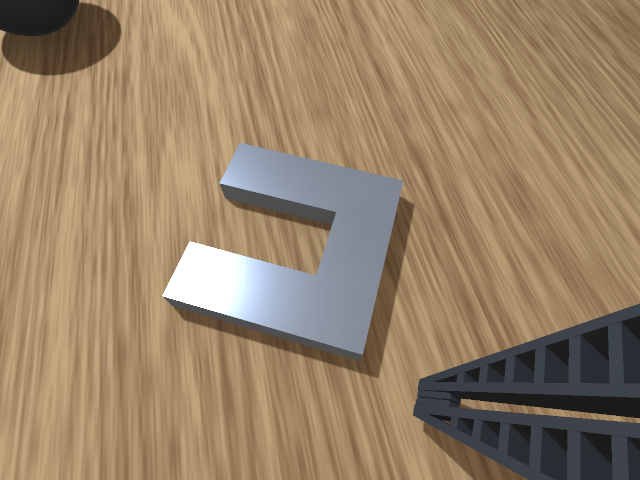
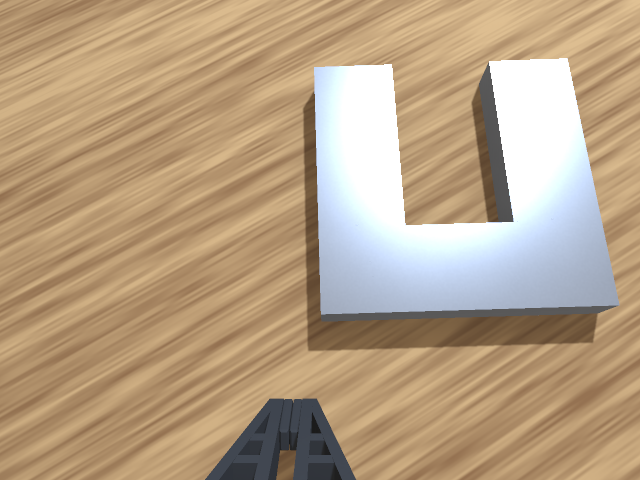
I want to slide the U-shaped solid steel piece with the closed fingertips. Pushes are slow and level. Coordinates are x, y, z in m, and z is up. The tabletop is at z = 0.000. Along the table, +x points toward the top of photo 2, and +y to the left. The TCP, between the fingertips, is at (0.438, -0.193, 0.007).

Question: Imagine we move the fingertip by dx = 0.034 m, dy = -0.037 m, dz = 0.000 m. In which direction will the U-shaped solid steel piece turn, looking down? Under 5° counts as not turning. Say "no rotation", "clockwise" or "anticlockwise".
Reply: no rotation
